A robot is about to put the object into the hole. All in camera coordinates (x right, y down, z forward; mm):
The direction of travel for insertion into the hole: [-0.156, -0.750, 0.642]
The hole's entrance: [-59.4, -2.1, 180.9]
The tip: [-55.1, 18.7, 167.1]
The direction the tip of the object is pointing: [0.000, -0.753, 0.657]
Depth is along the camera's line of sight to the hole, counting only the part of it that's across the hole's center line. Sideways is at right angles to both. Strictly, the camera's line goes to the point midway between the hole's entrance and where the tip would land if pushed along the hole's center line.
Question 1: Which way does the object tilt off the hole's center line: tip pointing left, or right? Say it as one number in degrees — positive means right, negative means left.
+8.8

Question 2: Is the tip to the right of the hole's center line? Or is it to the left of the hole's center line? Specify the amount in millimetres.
1.2 mm right

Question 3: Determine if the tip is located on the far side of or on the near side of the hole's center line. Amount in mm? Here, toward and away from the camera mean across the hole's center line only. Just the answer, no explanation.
2.8 mm to the far side
